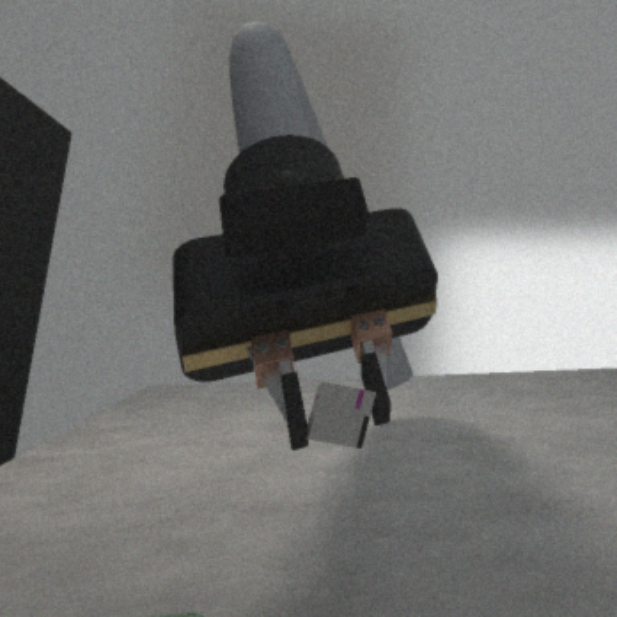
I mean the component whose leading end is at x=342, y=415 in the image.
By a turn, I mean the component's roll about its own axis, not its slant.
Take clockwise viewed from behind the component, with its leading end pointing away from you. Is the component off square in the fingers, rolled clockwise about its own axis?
no
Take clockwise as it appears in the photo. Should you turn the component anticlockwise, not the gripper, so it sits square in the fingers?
yes
